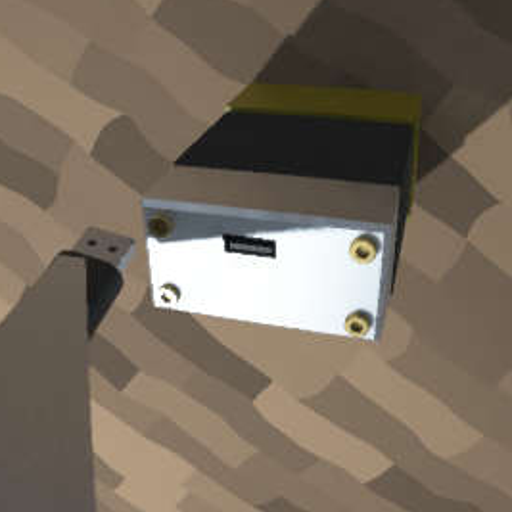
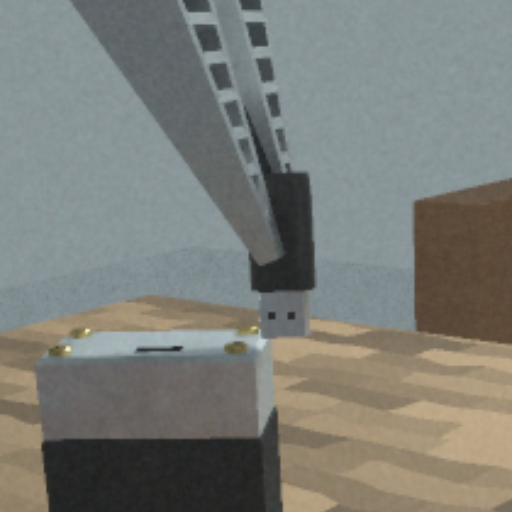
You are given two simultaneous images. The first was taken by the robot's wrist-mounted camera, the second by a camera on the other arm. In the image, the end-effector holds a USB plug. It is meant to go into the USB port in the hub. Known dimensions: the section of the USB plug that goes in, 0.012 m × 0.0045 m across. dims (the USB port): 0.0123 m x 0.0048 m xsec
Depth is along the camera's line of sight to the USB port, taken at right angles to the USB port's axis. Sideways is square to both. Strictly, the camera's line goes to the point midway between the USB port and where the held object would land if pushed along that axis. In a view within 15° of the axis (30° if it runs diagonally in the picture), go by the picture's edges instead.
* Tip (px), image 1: (112, 239)
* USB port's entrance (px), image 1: (249, 246)
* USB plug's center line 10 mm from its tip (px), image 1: (94, 264)
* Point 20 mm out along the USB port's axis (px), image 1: (219, 294)
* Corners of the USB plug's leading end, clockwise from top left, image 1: (89, 224), (136, 238), (135, 253), (89, 239)
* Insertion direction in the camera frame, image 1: [0.36, -0.46, 0.81]
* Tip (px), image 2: (285, 337)
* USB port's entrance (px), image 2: (158, 349)
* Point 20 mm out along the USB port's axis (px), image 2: (152, 272)
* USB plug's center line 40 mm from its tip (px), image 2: (277, 177)
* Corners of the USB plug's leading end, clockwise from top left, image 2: (260, 338), (267, 336), (310, 336), (305, 337)
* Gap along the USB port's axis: 2.2 mm
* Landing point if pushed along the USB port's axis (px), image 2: (286, 345)
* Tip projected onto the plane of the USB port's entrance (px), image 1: (116, 234)

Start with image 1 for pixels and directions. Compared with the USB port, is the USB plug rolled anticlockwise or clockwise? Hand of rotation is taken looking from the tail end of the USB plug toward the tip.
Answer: Clockwise

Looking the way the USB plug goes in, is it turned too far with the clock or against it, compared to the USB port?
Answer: With it

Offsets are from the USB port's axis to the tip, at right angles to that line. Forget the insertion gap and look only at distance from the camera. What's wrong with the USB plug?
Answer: Too far from the camera.

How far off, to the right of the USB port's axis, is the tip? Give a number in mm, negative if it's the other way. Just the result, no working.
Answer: -25.3

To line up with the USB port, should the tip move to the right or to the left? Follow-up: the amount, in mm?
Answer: Right, 25.3 mm

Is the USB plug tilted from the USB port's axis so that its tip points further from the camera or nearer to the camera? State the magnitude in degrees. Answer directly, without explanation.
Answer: Nearer, 6 degrees

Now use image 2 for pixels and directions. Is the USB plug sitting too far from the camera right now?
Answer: No

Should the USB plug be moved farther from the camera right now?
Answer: Yes
